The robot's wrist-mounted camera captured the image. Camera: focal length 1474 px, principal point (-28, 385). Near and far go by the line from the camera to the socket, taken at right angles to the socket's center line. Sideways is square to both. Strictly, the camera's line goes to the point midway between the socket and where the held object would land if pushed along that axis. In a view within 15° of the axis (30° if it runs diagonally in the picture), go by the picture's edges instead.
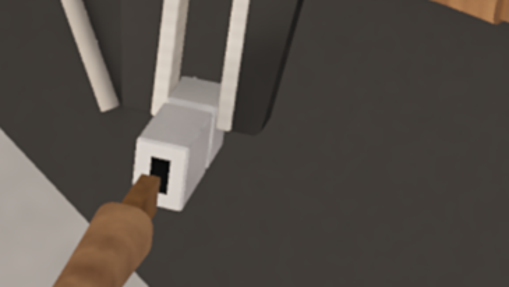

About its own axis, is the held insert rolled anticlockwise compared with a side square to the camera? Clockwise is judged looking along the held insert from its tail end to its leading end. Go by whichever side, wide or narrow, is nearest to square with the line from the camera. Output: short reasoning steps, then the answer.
Across its leading end, its midline runs from (140, 189) to (158, 193)
Square to the camera, that would run from (141, 186) to (157, 197)
So it's rolled about 24° anticlockwise
So: Yes
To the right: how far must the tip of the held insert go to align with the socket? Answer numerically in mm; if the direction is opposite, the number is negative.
-0.1
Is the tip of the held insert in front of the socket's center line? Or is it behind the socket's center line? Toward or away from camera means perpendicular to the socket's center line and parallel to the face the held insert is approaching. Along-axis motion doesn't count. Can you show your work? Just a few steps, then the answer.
Leading end at (149, 191), socket at (159, 175)
Gap along the axis ≈ 10.4 mm
Pushed straight in, it lands at (171, 158)
Its miss has a component of 21.2 px toward the viewer
Scale that way ≈ 5.74 px/mm
Offset = 21.2 / 5.74 = 3.7 mm
So: In front
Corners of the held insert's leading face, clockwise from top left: (142, 172), (160, 176), (157, 210), (138, 206)
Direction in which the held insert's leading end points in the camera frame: [0.40, -0.57, 0.72]
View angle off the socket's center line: 33 degrees
